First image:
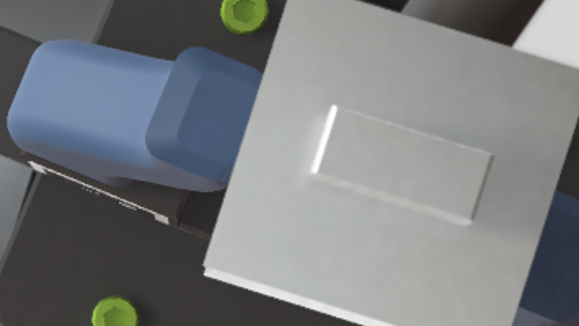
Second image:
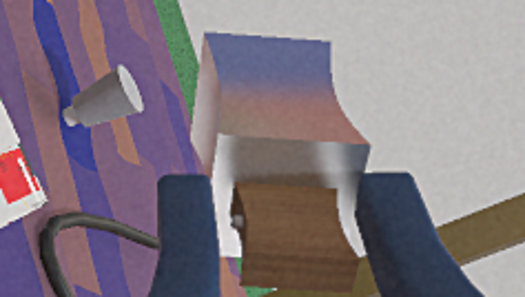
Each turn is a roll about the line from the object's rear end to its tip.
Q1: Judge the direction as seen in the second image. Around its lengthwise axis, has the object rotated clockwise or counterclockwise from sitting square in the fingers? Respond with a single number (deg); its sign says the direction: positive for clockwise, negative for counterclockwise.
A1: 5
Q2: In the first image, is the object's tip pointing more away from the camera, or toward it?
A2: toward
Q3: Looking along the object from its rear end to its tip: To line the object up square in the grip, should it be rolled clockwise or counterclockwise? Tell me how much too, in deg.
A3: counterclockwise, 5°
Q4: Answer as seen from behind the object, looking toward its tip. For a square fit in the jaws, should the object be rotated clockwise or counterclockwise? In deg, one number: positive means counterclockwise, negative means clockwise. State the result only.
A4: 5
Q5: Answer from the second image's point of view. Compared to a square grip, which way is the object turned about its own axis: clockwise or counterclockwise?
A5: clockwise
